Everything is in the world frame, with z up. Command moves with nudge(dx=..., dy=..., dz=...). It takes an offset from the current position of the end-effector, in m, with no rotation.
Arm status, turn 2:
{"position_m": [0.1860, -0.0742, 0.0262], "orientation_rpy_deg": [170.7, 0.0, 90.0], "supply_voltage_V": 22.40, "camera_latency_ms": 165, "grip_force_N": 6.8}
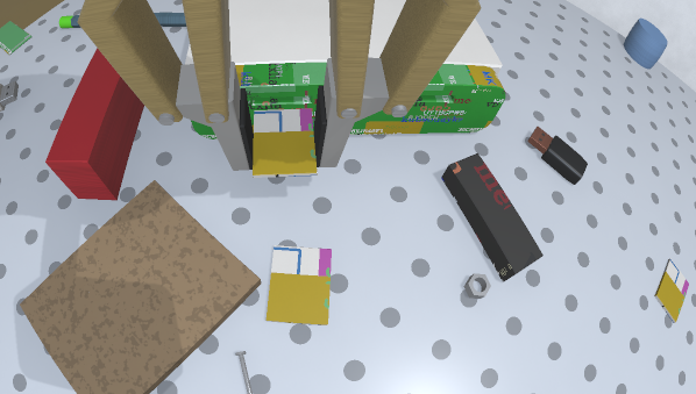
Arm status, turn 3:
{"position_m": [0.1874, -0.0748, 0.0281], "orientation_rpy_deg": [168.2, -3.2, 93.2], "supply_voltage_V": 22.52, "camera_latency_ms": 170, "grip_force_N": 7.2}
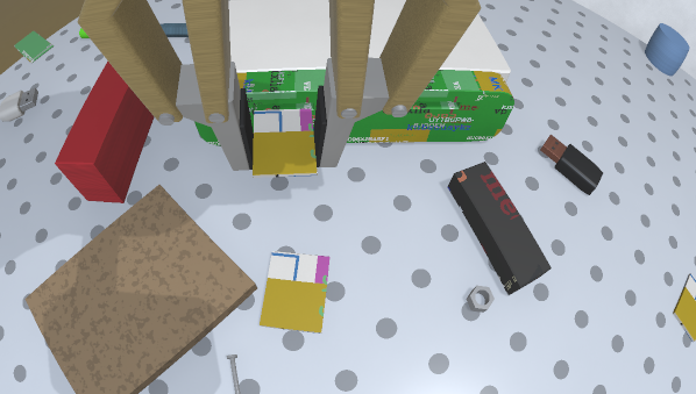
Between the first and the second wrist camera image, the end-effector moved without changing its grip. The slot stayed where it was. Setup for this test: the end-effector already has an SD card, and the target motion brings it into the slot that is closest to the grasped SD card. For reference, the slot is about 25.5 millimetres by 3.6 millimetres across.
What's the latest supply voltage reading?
22.52 V
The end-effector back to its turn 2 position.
nudge(dx=-0.0014, dy=0.0006, dz=-0.0019)
